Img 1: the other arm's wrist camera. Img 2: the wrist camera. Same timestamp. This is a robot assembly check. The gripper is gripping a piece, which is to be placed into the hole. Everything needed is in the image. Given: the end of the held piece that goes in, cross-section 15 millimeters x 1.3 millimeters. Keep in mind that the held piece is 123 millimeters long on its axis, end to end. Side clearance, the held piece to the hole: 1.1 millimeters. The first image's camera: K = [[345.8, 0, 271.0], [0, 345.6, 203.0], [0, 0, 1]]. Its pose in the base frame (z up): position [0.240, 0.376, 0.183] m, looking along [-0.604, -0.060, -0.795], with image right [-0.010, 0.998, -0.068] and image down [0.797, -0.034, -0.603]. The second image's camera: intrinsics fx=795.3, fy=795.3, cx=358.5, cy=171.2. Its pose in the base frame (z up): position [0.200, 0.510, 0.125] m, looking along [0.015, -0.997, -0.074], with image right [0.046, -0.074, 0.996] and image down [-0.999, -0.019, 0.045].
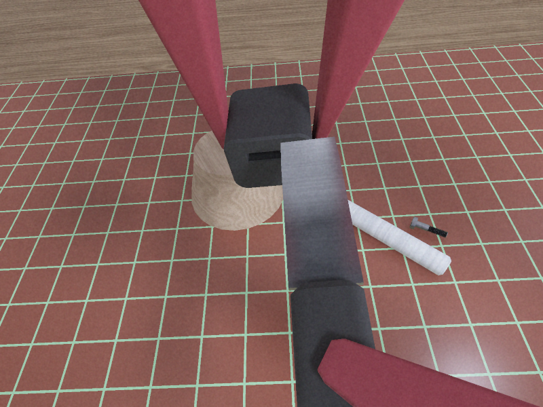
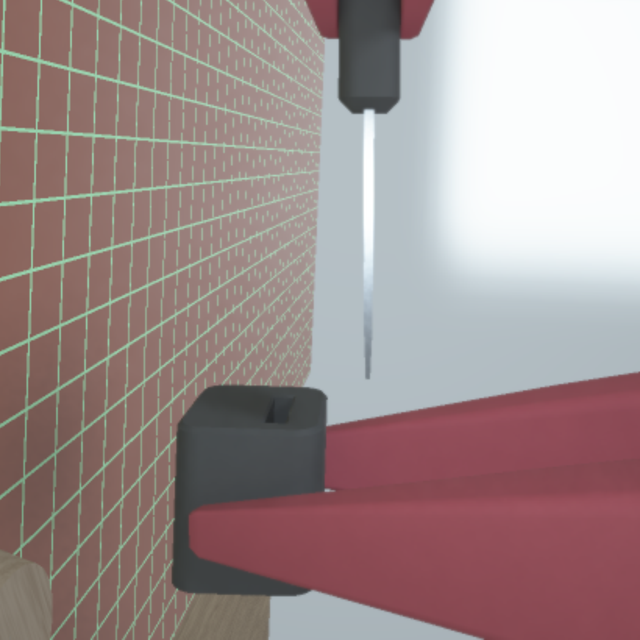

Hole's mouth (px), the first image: (273, 155)
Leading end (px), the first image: (307, 140)
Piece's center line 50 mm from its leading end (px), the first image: (331, 330)
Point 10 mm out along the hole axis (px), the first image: (273, 179)
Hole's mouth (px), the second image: (279, 407)
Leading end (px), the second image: (367, 366)
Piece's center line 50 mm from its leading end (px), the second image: (369, 58)
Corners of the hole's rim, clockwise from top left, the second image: (274, 394), (293, 395), (285, 422), (263, 422)
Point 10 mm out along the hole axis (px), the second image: (281, 351)
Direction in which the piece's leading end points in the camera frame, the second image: [0.00, 1.00, 0.02]
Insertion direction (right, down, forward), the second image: [-0.03, 1.00, -0.02]
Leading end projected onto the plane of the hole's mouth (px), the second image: (365, 430)
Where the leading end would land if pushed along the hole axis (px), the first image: (305, 115)

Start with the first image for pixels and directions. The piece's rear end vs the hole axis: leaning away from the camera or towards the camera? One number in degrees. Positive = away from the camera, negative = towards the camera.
1

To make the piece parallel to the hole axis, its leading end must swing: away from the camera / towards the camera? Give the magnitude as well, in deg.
Away, 1 degree

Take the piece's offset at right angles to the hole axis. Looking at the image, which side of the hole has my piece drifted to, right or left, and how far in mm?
Right, 10.3 mm

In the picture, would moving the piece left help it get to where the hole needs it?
Yes

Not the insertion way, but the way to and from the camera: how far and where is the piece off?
16.1 mm too close to the camera

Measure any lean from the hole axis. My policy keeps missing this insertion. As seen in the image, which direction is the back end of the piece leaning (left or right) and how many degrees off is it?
Right, 2 degrees

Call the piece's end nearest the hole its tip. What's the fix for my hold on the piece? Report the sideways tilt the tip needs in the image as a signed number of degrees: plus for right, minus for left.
2°

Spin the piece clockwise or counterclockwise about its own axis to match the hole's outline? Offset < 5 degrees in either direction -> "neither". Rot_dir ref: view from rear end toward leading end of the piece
neither

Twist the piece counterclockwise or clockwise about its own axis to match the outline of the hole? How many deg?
Counterclockwise, 1 degree
